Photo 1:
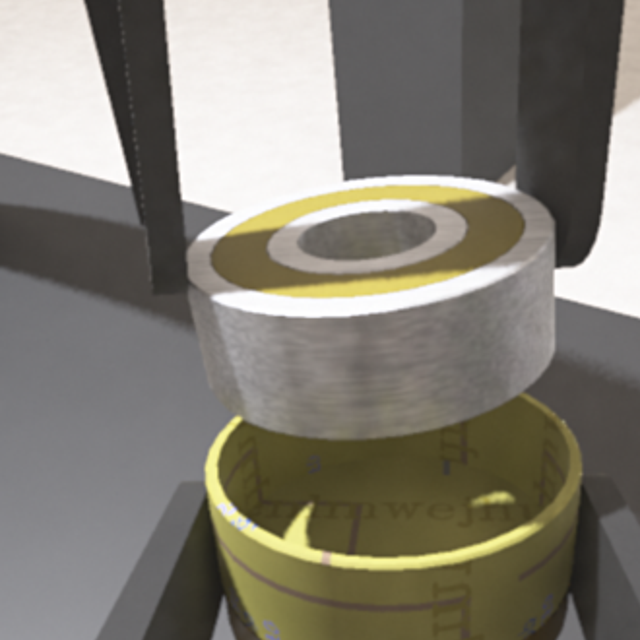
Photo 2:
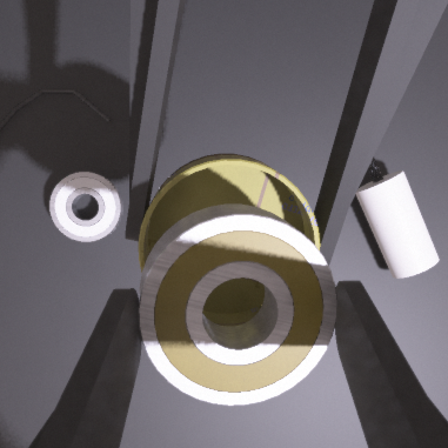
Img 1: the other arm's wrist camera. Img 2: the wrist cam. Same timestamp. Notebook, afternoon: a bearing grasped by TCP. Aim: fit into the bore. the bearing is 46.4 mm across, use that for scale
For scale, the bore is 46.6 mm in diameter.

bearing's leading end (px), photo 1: [380, 346]
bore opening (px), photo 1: [393, 449]
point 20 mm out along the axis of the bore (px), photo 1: [388, 309]
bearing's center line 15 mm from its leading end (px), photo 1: [367, 239]
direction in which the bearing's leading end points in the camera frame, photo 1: [0.10, 0.83, 0.55]
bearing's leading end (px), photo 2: [231, 294]
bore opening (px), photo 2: [230, 251]
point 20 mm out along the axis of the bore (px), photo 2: [235, 271]
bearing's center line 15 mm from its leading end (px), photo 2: [240, 313]
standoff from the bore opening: 11 mm
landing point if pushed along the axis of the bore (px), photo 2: [228, 281]
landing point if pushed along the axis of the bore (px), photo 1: [382, 418]
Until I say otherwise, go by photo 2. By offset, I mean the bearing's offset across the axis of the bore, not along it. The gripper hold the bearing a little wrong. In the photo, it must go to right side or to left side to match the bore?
Right side
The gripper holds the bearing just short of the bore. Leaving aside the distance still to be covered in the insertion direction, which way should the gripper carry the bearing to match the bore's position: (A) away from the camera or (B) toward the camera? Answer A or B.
B
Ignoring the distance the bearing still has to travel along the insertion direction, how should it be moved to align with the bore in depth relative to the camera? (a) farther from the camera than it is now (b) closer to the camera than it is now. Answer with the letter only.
b
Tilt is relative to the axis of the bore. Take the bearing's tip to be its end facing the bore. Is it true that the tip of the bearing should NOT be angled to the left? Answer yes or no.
yes
